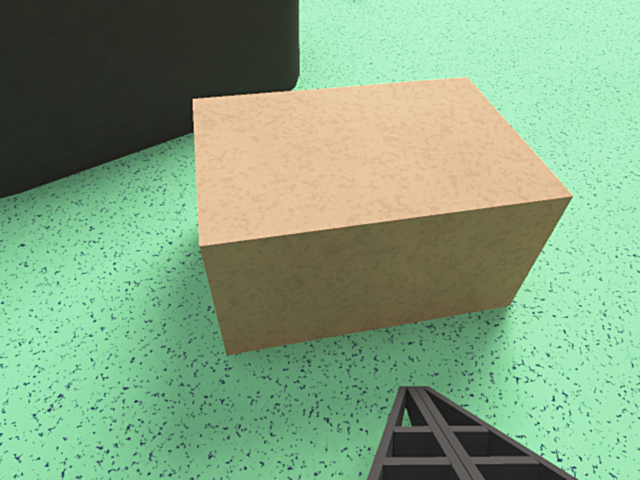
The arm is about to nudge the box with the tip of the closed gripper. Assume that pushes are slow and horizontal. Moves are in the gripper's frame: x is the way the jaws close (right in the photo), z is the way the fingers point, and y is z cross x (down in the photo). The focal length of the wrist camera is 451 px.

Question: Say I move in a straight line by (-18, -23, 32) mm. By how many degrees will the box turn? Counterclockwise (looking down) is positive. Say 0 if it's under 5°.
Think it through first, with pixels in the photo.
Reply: The push goes from (413, 395) to (335, 272).
In the photo, it goes mostly up.
The center of mass is at (355, 205). Projected to the push's height, it's at (352, 231).
The push's line passes left of the center of mass.
Pushing up, left of the center of mass, turns it clockwise.
Answer: -13

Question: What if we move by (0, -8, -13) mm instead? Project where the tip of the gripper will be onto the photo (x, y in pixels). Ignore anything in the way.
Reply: (429, 395)
